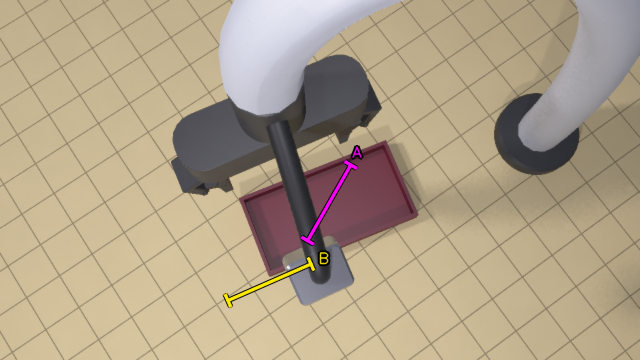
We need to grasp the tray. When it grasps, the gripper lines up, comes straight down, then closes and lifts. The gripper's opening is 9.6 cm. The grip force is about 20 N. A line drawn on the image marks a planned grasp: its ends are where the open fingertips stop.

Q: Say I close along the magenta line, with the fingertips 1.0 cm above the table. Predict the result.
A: A finger hits the tray on the way in.
